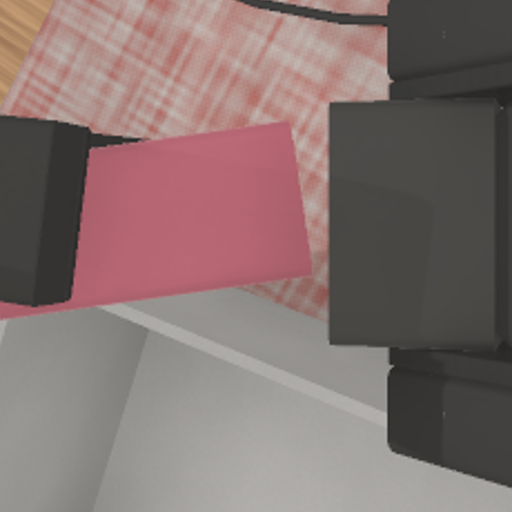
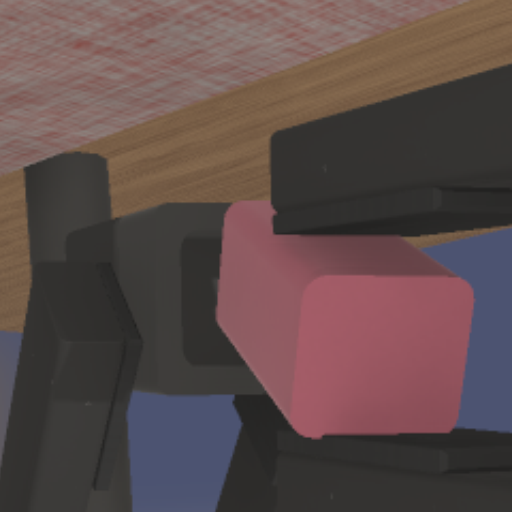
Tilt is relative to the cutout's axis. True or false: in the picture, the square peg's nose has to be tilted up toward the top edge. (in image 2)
False

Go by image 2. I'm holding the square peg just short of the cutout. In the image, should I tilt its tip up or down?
Down

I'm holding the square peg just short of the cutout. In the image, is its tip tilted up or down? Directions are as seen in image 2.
Up

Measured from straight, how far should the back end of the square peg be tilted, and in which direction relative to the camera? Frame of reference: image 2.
10°, away from the camera

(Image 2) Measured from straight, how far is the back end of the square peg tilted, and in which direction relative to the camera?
10°, toward the camera

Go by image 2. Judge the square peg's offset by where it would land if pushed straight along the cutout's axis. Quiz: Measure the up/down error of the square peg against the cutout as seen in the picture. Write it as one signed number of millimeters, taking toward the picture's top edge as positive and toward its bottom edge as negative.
+3 mm

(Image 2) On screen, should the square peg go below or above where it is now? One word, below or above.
below

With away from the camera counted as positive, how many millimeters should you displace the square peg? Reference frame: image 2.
-3 mm
